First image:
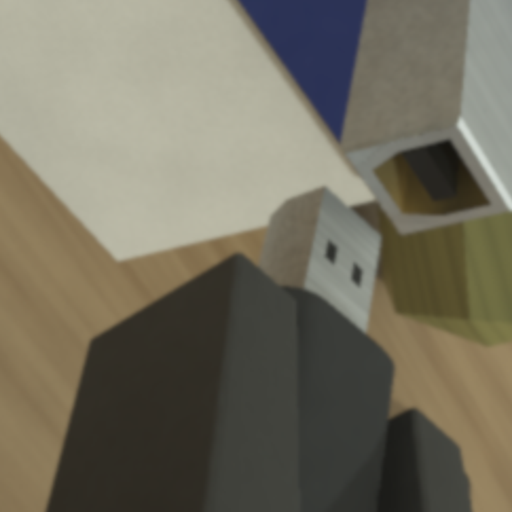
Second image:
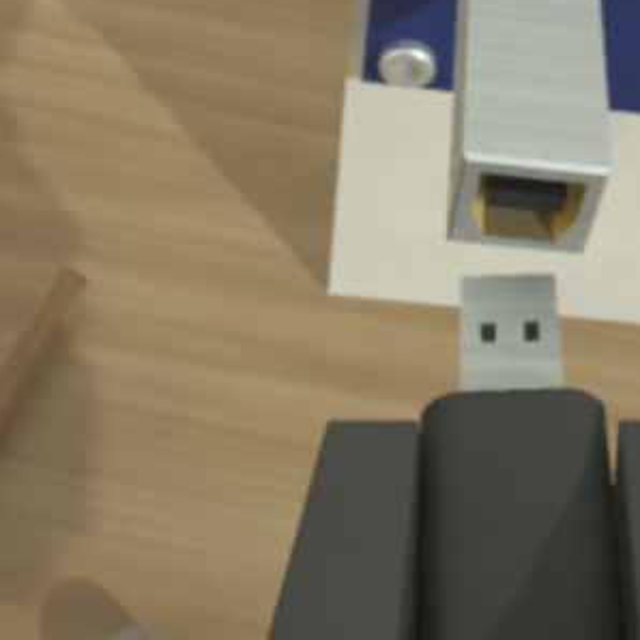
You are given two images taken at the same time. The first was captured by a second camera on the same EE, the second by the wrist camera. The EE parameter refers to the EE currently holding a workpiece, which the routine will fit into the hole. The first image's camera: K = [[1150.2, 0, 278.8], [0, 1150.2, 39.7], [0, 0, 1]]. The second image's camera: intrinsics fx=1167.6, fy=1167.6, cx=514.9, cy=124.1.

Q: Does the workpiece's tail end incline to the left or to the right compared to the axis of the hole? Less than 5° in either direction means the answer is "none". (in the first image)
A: none
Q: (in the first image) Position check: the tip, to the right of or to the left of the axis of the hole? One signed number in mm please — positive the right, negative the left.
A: -9
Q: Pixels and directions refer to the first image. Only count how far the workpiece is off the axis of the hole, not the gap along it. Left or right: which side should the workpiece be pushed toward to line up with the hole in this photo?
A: right
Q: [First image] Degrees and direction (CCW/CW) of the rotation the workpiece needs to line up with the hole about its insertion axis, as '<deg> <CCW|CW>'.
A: 10 CW
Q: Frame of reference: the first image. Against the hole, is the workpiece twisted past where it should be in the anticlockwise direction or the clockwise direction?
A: anticlockwise
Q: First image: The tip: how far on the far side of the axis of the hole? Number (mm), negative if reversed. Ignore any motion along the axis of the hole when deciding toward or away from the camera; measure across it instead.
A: 6
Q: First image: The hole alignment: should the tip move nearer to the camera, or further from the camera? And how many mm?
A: Nearer, 6 mm
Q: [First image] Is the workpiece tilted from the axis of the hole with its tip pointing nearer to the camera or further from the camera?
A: Nearer
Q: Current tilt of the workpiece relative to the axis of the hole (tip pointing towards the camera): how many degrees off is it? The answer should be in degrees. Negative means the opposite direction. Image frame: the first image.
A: 4
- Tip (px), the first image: (321,220)
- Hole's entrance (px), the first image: (428,182)
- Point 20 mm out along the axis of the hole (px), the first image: (406,387)
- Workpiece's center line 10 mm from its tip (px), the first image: (301,317)
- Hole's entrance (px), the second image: (526,209)
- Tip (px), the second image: (507,296)
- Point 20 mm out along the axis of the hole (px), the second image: (528,432)
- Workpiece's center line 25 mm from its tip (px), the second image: (519,589)
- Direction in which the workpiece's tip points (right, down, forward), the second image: [-0.04, -0.76, 0.65]
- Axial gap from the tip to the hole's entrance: 1 mm
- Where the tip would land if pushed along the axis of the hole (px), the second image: (508,283)
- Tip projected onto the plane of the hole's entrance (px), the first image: (323,208)
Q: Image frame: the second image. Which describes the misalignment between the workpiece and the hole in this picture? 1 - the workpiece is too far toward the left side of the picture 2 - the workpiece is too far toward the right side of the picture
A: 1
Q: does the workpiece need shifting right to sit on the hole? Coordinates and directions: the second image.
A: yes
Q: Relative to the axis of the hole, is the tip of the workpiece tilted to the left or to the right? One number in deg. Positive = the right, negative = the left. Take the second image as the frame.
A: -2
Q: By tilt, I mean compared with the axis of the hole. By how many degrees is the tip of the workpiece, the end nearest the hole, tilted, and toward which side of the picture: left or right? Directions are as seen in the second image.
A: 2° to the left
